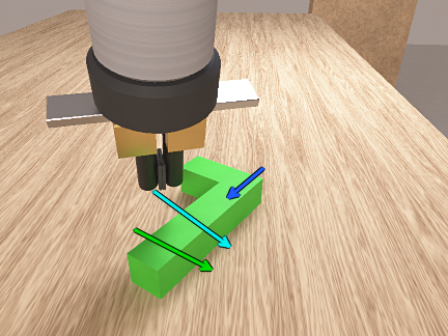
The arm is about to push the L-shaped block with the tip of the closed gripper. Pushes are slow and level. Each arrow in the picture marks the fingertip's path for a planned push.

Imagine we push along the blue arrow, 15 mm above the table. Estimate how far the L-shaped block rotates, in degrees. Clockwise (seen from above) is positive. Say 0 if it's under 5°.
0
